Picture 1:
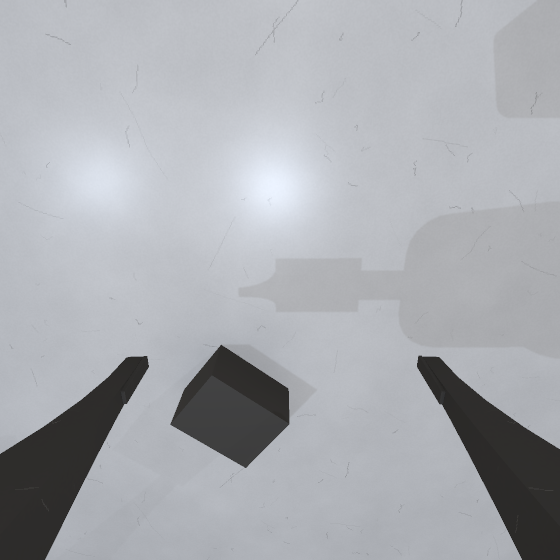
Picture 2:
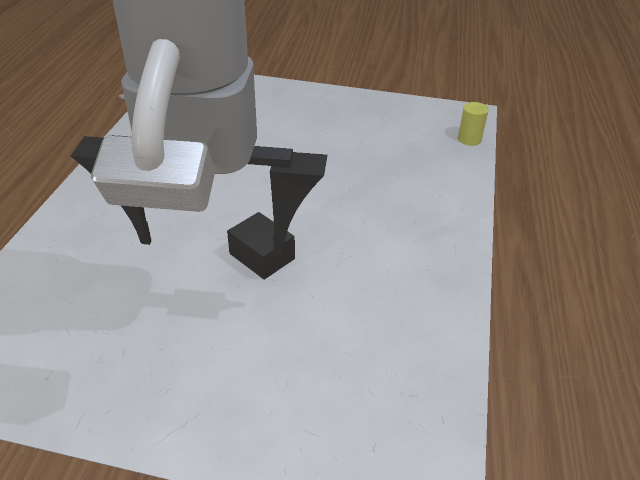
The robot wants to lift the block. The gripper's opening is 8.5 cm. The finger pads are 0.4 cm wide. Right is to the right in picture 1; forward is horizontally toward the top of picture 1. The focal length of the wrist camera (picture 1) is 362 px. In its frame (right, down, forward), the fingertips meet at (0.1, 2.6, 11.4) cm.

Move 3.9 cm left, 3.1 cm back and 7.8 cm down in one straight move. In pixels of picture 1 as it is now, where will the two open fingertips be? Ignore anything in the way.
(133, 329) and (288, 329)

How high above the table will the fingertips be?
-2.6 cm

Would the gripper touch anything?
Yes
